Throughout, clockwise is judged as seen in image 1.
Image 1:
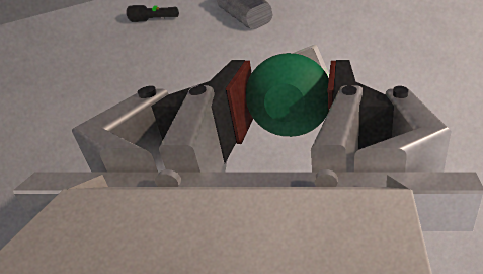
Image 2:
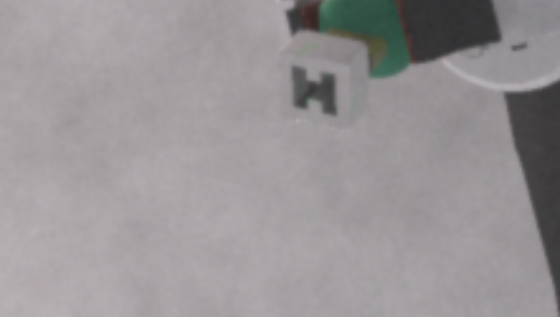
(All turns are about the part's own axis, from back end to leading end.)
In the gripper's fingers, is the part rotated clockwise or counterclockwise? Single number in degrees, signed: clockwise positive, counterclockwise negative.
-22.1

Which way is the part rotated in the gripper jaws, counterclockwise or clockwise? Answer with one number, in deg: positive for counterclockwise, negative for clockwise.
22.1
